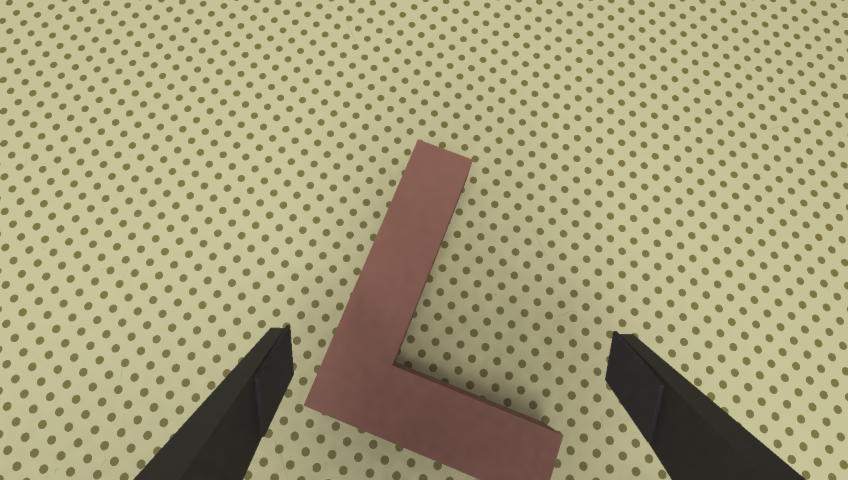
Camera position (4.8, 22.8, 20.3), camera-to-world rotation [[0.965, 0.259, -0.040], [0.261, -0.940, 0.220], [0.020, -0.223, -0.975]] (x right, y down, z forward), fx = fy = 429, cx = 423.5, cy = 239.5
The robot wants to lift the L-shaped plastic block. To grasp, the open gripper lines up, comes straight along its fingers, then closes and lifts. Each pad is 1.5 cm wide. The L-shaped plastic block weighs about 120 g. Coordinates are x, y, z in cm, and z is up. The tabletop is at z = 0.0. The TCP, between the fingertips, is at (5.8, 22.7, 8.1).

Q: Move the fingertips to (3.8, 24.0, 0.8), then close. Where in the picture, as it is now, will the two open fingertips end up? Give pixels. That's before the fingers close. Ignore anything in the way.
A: (303, 304) and (498, 308)

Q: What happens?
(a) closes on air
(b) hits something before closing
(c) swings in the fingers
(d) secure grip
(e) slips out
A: d

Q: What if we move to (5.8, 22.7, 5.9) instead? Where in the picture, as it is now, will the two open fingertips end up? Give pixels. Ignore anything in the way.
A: (311, 348) and (578, 352)

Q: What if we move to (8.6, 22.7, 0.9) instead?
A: (400, 362) and (599, 366)

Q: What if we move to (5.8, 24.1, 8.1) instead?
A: (308, 302) and (616, 308)

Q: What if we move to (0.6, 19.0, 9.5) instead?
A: (2, 452) and (386, 457)

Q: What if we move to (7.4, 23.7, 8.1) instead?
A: (359, 331) and (671, 337)

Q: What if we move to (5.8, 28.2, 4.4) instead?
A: (365, 204) and (590, 210)

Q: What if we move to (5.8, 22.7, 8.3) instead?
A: (290, 350) and (611, 355)

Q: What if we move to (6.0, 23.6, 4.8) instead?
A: (333, 322) and (578, 327)
